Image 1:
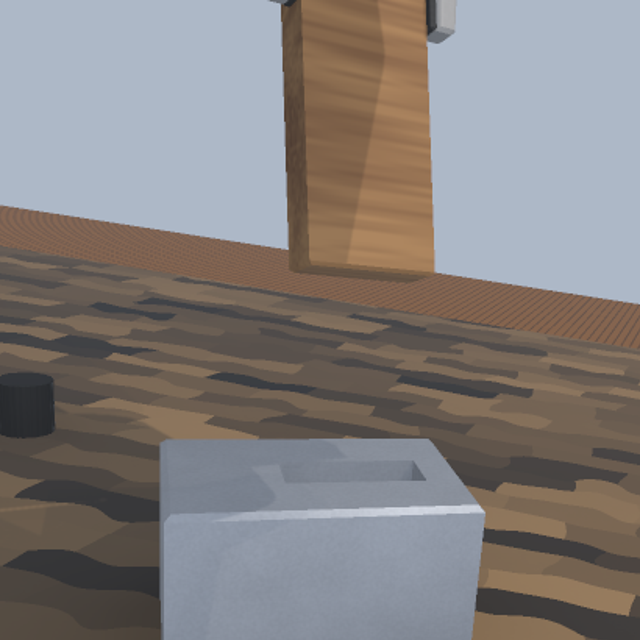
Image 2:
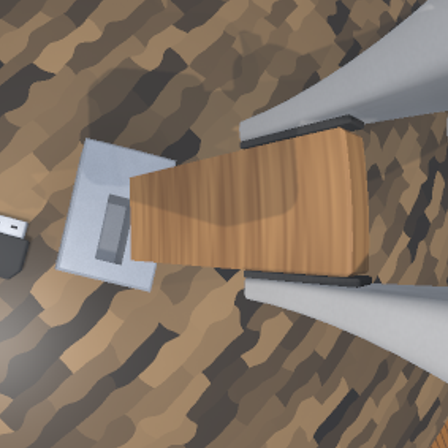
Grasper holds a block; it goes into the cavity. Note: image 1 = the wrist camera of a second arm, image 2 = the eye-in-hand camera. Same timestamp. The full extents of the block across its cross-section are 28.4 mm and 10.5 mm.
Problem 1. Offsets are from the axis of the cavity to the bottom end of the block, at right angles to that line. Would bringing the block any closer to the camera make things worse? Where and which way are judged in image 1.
No
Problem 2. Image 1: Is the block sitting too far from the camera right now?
Yes
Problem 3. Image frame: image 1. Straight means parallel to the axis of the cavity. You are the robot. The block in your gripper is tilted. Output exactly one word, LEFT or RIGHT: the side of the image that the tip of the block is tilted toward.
RIGHT
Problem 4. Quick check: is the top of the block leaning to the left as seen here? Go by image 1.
Yes.
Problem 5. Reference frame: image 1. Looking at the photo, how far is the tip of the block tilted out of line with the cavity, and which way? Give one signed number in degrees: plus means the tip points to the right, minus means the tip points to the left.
5°
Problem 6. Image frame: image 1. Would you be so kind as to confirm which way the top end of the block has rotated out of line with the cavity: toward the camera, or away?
Away
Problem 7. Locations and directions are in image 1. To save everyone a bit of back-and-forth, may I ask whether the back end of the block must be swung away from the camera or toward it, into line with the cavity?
Toward
